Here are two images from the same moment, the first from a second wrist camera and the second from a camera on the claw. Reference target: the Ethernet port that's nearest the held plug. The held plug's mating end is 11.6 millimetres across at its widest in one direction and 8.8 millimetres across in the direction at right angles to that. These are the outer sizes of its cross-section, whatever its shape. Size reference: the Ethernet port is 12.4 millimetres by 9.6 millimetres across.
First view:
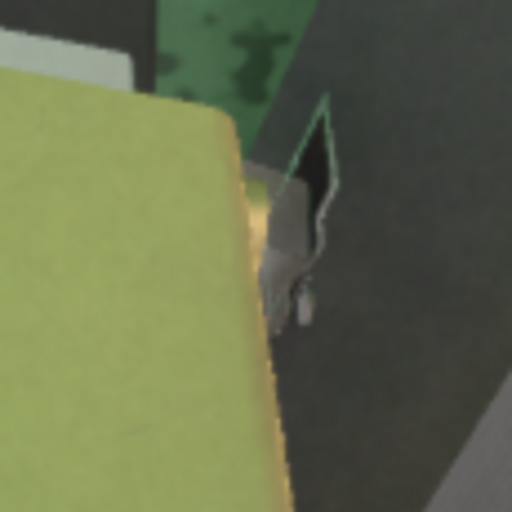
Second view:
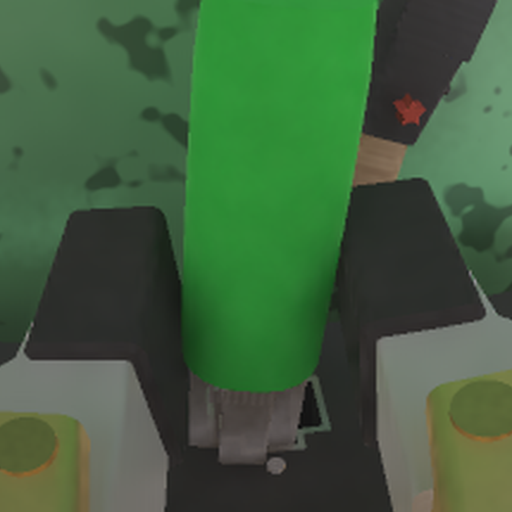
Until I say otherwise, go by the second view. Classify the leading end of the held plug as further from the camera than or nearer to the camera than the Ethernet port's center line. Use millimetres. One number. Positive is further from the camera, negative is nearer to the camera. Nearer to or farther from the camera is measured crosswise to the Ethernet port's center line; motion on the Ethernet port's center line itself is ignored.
-3.2
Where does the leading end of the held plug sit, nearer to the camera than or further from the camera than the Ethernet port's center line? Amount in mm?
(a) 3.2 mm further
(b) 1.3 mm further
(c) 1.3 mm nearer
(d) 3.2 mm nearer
d
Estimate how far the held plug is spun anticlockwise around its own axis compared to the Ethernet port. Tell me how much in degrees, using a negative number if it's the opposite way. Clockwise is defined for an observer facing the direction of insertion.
-5
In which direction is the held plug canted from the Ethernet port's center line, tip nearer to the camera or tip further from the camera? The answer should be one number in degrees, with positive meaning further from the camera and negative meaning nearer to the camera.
0
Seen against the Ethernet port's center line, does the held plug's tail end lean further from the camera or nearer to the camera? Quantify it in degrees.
0°
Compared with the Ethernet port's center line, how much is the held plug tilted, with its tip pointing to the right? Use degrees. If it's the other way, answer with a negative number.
-7
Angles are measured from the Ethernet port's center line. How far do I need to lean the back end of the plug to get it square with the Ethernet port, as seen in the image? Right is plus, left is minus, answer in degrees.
-7°
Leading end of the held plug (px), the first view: [273, 270]
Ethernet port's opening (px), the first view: [298, 207]
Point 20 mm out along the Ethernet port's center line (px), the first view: [27, 140]
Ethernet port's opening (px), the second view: [266, 409]
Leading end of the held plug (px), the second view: [240, 427]
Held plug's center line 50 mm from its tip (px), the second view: [285, 19]
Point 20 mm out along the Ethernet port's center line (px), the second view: [257, 292]
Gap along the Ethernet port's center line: 0.9 mm
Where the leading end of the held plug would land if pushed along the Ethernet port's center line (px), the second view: [240, 431]
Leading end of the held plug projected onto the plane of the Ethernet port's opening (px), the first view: [285, 273]
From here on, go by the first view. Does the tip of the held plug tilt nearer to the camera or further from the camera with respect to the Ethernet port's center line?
Further
